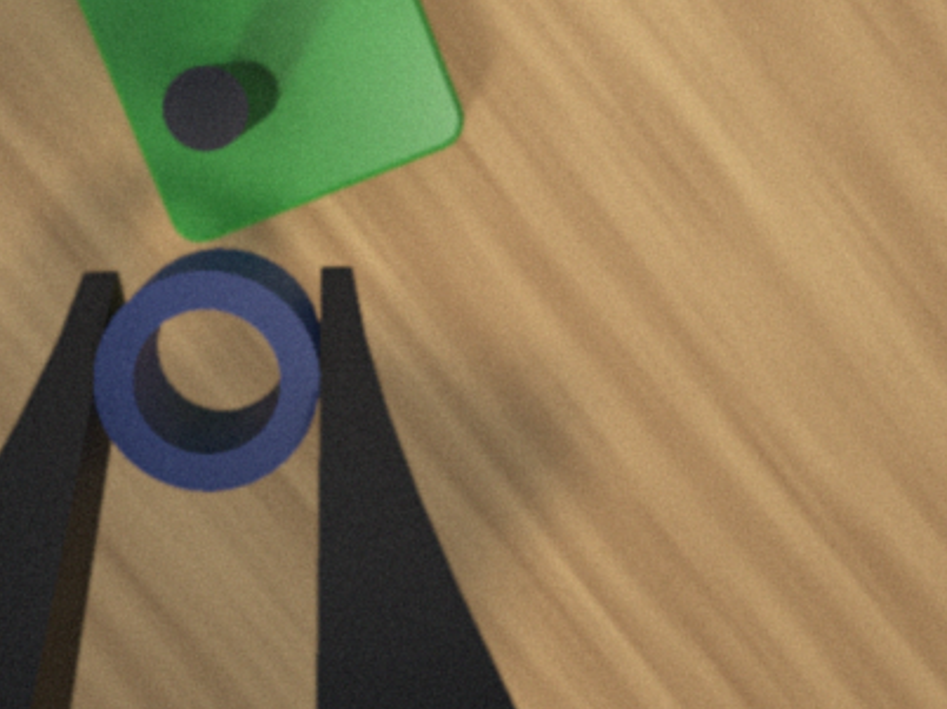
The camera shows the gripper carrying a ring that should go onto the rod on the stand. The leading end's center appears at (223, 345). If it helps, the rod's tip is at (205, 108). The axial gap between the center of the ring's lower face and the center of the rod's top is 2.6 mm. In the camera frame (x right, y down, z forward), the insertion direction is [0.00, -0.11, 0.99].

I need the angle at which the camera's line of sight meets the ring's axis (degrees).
16

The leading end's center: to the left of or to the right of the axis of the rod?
Right

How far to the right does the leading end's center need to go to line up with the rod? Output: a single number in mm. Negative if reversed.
-2

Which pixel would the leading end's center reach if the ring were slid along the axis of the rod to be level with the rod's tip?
(227, 338)

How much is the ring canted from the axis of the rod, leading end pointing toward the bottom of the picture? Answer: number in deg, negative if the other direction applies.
1

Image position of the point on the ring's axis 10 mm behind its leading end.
(209, 375)

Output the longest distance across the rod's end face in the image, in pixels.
87

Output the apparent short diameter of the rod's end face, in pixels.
85

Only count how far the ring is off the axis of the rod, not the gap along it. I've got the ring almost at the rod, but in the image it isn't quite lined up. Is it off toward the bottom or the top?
bottom

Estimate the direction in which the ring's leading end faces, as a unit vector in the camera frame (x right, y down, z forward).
[-0.01, -0.09, 1.00]

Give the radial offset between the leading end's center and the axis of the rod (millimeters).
22

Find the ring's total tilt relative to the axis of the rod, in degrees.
1
